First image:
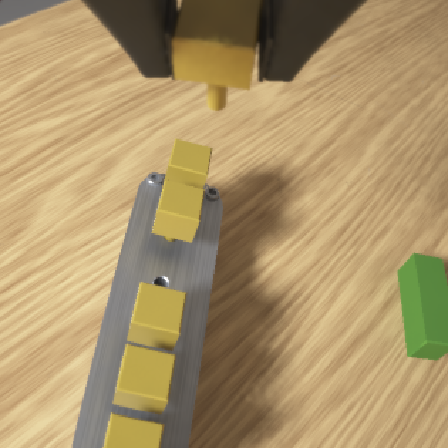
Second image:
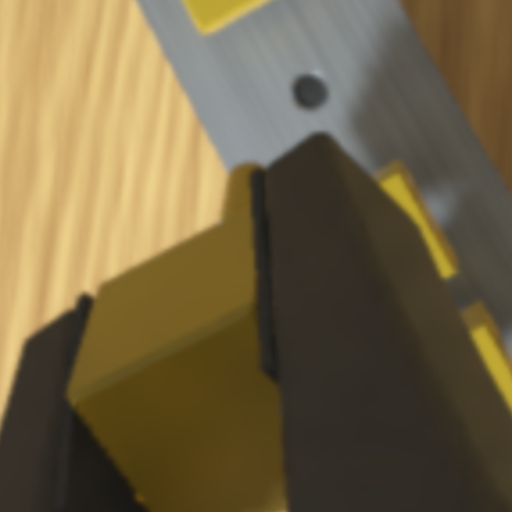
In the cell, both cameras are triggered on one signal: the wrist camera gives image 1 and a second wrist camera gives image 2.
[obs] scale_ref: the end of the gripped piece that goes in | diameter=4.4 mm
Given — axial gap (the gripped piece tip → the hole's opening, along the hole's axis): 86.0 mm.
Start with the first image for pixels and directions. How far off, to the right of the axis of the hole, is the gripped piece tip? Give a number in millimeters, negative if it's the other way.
-0.6
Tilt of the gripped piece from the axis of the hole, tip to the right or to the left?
Right
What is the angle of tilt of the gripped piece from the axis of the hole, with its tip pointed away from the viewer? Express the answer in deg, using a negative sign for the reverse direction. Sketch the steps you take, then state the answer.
If it were straight, the gripped piece would be seen about 51° from end-on
It's seen about 30° from end-on
Its tail end leans 51 - 30 = 21° toward the viewer, so its tip points away from the viewer
Answer: 21
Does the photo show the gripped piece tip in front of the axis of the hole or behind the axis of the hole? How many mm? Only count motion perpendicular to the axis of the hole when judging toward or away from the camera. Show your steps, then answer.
Tip at [216, 102], hole at [160, 283]
Gap along the axis ≈ 86.0 mm
Pushed straight in, it lands at [156, 291]
Its miss has a component of 9.2 px toward the viewer
Scale that way ≈ 2.48 px/mm
Offset = 9.2 / 2.48 = 3.7 mm
Answer: In front, 3.7 mm
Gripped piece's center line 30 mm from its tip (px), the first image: [219, 19]
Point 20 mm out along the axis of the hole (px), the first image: [171, 251]
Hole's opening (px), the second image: [309, 91]
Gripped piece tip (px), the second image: [251, 184]
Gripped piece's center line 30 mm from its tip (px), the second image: [218, 416]
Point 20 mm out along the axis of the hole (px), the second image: [298, 99]
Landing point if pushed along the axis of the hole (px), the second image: [316, 116]
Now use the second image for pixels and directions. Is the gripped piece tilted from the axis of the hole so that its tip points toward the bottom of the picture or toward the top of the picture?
Up
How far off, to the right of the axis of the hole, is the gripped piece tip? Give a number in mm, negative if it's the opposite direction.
1.0
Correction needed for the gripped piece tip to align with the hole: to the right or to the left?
Left
